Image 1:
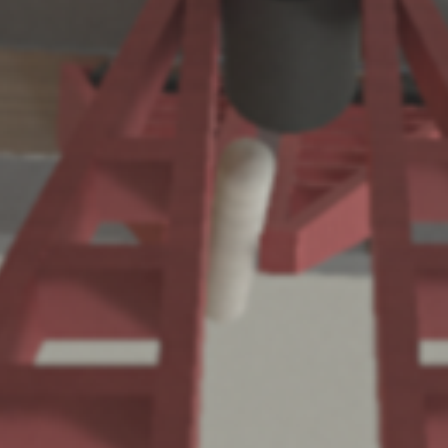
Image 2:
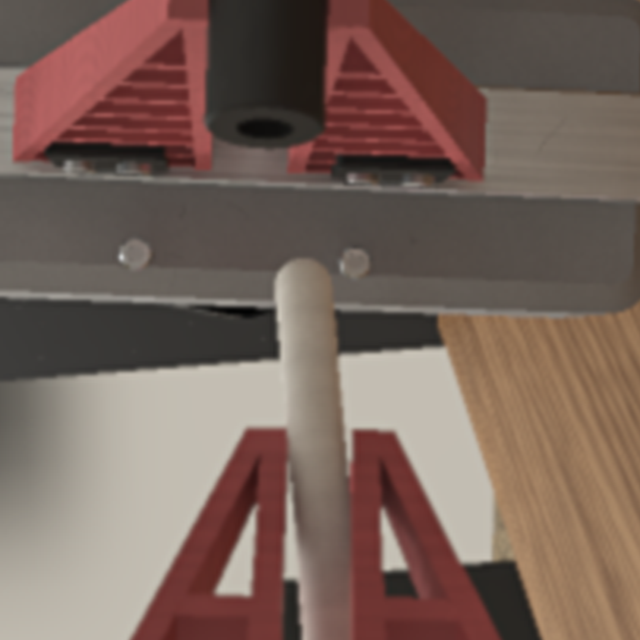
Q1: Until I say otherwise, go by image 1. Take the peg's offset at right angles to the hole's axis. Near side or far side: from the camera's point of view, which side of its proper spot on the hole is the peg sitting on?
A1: Far side
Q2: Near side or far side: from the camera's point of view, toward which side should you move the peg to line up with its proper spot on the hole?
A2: Near side
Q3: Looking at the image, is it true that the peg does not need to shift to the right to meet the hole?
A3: No
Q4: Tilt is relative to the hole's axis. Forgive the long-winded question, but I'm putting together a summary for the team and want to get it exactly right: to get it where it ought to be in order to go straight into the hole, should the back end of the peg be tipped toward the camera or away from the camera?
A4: Toward
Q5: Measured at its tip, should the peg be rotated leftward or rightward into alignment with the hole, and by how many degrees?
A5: Leftward, 5.0°
